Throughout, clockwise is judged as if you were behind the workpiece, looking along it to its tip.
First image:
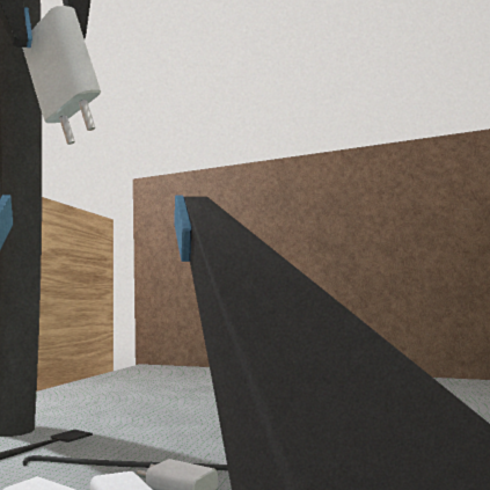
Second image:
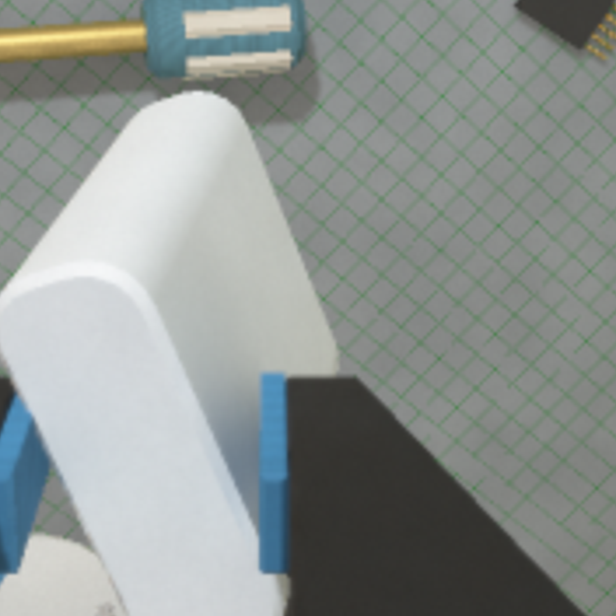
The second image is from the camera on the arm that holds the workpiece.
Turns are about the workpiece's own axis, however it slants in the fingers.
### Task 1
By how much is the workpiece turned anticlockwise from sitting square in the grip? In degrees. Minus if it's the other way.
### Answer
+21
